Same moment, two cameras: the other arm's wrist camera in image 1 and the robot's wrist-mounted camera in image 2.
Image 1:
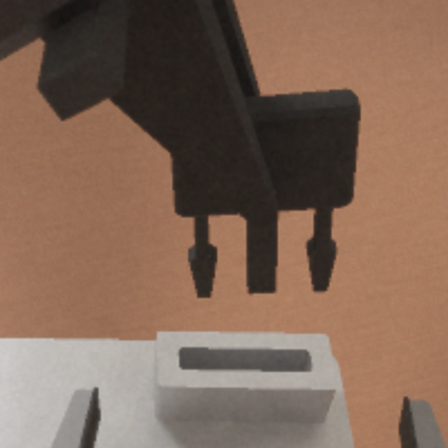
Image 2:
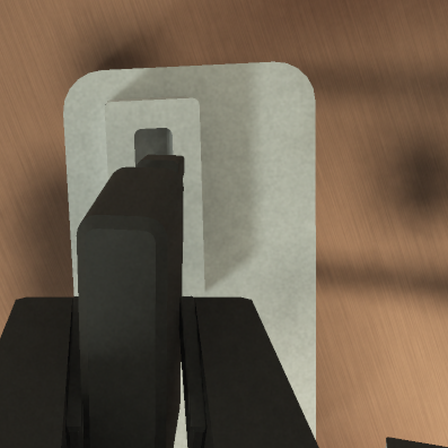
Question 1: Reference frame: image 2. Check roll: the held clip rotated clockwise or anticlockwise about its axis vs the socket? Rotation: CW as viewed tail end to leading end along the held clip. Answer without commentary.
Clockwise
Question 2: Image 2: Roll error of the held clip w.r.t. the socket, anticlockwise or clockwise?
Clockwise
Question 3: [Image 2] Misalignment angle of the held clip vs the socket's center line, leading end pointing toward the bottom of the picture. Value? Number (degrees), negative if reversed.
-7.9
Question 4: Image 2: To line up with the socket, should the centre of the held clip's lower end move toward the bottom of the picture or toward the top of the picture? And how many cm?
0.00 cm
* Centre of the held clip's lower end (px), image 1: (261, 286)
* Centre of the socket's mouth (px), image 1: (245, 359)
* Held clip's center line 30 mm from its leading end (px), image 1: (262, 150)
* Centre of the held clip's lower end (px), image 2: (164, 242)
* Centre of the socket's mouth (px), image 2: (156, 213)
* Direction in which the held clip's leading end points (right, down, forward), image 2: [0.16, -0.31, 0.94]
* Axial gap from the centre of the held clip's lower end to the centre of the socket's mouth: 2.29 cm
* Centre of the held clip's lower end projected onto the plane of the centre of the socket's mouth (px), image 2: (156, 213)
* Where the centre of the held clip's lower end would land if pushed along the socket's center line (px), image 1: (245, 359)
